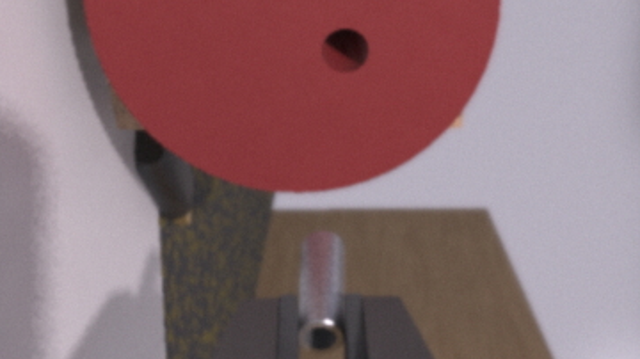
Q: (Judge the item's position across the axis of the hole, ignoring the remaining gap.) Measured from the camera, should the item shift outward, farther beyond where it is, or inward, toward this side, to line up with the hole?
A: Inward

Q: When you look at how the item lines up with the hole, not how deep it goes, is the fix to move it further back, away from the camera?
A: No

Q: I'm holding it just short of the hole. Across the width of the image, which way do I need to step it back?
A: To the right.

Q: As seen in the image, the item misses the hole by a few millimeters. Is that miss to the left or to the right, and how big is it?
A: To the left, 4 mm
